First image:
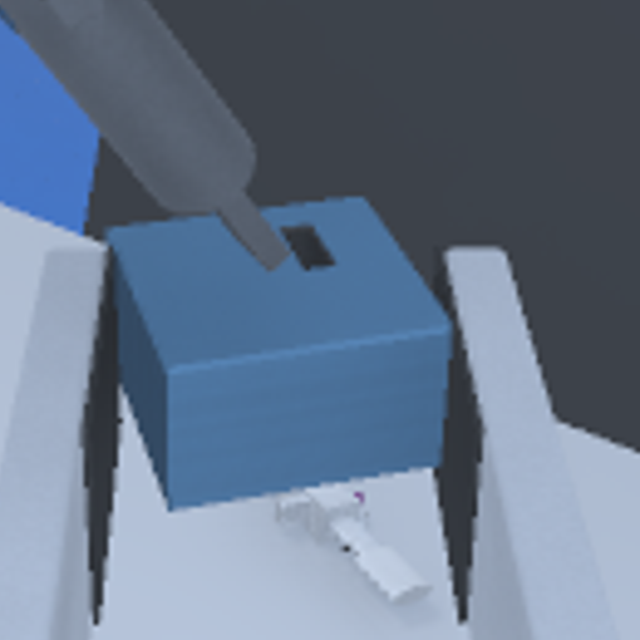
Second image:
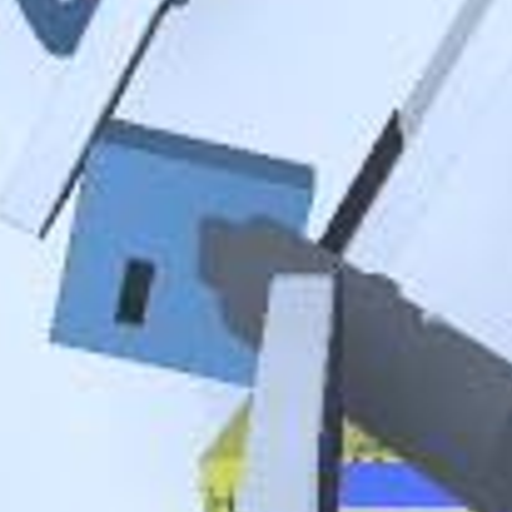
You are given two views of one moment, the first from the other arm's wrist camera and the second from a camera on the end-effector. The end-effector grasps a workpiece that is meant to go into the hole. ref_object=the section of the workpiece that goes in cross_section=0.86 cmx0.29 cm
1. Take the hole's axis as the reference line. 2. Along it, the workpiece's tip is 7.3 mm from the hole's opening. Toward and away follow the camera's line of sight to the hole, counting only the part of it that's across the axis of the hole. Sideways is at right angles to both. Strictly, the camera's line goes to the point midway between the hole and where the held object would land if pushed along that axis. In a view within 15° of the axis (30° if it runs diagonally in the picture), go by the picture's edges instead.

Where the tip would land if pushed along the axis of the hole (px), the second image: (210, 232)
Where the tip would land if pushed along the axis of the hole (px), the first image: (262, 307)
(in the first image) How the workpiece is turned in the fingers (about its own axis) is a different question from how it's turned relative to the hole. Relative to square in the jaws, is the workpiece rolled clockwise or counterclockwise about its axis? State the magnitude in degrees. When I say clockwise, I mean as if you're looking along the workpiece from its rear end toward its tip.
7° clockwise
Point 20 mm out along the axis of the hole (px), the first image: (314, 82)
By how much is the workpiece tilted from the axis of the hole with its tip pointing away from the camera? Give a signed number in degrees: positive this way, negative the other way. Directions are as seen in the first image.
12
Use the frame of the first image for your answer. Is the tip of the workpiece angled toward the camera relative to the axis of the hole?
No
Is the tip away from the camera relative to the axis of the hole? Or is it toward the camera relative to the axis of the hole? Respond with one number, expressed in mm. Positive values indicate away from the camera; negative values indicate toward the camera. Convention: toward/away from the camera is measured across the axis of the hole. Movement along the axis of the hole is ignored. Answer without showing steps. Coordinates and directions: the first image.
-13
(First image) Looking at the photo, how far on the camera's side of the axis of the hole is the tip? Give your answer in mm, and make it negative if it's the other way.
13
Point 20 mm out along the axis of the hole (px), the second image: (117, 335)
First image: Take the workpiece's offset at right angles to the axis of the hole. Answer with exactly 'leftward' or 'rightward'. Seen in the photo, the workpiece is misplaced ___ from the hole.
leftward
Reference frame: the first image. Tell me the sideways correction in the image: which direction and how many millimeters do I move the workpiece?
Right, 5 mm
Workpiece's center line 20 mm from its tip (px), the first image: (157, 112)
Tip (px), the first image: (264, 247)
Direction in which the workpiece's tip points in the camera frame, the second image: [-0.57, -0.36, 0.74]
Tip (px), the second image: (207, 245)
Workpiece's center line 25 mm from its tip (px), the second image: (306, 312)
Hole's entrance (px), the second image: (134, 292)
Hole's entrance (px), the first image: (307, 246)
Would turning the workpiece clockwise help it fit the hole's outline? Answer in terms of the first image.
Yes.
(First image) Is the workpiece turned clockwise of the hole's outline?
No.
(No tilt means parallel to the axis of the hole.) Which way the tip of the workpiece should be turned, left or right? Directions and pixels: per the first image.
It should be turned to the left.
